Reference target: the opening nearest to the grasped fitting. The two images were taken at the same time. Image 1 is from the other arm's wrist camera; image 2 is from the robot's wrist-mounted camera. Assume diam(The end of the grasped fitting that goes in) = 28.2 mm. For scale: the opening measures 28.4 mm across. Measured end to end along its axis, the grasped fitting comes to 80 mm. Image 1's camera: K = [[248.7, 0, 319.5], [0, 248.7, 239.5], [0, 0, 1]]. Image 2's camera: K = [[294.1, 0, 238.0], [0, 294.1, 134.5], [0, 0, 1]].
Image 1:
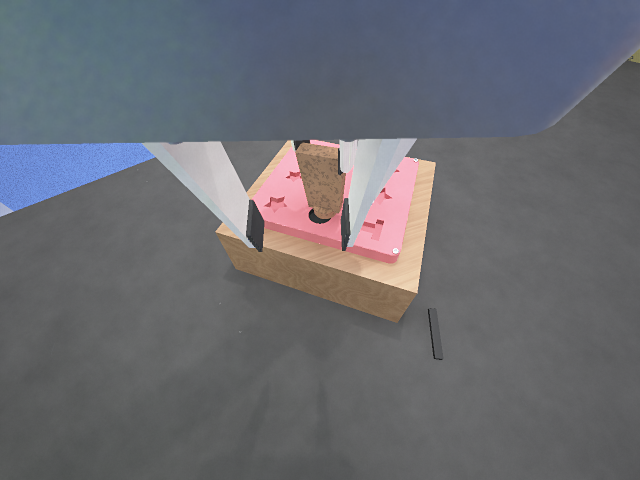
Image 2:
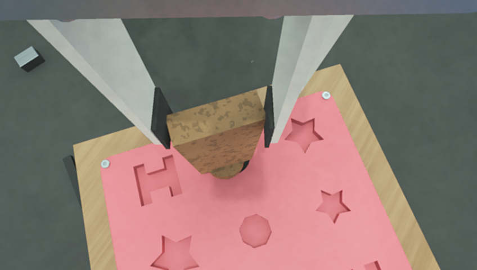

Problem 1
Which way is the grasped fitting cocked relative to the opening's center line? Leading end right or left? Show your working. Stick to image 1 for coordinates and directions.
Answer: Leading end at (325, 210)
50 mm back along its center line: (323, 177)
If it were straight, that would be at (325, 176)
The difference has a component of 2.4 px left
At about 0.98 px/mm, that's 2.4 / 0.98 = 2.4 mm
Its top leans asin(2.4 / 50) = 3° that way, so its leading end points right
Answer: Right
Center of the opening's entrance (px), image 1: (320, 214)
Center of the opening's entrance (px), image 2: (231, 156)
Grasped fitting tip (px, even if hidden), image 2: (224, 161)
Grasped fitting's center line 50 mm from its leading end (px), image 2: (220, 138)
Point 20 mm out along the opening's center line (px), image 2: (230, 149)
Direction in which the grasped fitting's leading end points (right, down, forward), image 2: [0.01, 0.35, 0.94]
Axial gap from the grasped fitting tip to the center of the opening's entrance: 5.9 mm
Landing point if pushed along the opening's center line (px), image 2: (225, 162)
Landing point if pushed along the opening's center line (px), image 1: (325, 214)
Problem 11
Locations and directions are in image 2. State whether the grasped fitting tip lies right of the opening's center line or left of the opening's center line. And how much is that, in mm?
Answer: Left, 4.7 mm
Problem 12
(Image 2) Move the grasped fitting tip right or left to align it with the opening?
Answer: Right
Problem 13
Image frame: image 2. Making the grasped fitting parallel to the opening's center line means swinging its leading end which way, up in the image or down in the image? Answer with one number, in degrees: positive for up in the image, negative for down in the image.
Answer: +3
